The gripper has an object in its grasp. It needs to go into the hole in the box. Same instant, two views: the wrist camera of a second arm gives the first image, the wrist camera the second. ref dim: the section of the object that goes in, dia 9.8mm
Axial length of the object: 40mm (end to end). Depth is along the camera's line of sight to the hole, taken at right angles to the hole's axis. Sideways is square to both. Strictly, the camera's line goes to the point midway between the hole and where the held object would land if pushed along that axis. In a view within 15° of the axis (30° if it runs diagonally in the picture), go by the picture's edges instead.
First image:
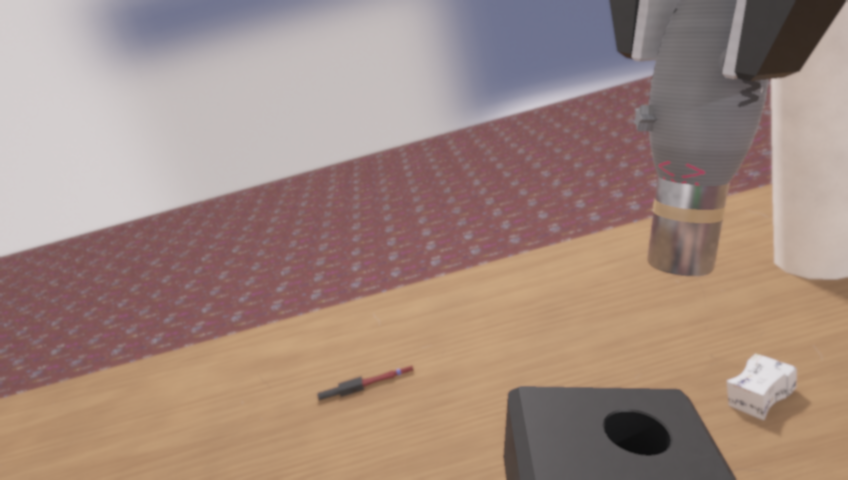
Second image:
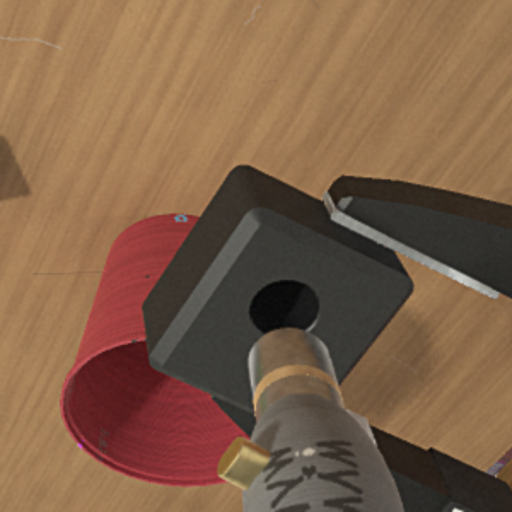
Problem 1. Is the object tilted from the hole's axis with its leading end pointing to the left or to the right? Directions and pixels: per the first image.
Right

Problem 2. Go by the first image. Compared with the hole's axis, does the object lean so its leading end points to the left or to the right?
Right

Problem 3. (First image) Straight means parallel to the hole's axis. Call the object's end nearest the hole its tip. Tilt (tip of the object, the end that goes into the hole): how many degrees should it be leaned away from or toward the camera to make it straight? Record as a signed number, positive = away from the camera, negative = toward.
6°

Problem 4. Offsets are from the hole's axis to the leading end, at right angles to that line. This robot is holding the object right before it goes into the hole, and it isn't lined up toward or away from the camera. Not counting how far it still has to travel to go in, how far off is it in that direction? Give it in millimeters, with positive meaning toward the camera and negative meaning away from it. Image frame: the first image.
-10.6 mm

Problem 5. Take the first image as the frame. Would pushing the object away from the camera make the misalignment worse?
Yes

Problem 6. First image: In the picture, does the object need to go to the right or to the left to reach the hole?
It needs to go to the left.
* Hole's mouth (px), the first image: (637, 431)
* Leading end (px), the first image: (679, 265)
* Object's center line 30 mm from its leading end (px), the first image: (710, 65)
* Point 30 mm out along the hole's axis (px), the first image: (668, 261)
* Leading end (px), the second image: (288, 361)
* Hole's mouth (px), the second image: (284, 310)
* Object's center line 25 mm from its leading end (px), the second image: (319, 501)
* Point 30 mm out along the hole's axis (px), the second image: (336, 451)
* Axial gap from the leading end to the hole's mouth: 24.9 mm
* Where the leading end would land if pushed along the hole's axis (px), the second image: (252, 256)
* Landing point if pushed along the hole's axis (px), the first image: (654, 394)

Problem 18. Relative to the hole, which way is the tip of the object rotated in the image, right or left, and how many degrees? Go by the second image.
Right, 4 degrees
